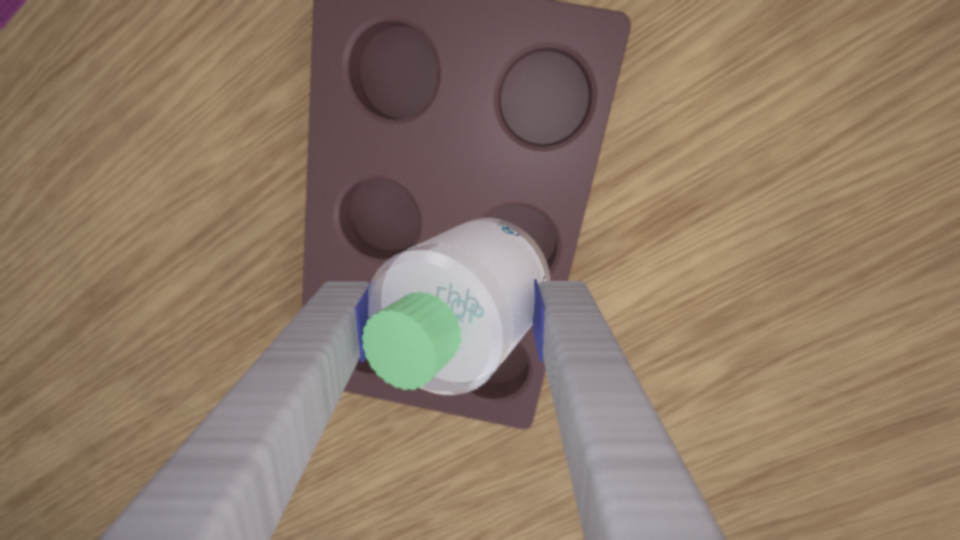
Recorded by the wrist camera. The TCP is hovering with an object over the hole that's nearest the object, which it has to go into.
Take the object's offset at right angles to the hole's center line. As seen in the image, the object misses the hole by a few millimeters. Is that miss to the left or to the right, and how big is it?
To the left, 6 mm

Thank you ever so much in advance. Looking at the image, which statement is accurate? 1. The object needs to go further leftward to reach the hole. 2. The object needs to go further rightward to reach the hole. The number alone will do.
2

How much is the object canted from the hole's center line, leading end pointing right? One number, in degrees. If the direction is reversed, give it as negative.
18

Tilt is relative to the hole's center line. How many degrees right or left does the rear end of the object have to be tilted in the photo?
18° right.

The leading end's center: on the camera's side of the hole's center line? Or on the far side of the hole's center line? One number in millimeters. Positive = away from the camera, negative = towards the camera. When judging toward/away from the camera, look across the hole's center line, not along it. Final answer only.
-13

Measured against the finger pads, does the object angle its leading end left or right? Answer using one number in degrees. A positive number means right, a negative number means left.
24
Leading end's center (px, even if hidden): [494, 275]
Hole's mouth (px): [514, 247]
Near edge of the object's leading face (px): [503, 225]
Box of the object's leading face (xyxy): [447, 223, 545, 324]
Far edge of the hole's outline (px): [507, 285]
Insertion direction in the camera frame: [0.11, -0.33, 0.94]
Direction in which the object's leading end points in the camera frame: [0.41, -0.29, 0.86]
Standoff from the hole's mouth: 78 mm
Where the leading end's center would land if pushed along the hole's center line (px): [508, 218]
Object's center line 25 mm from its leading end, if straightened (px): [486, 307]
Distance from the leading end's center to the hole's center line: 14 mm
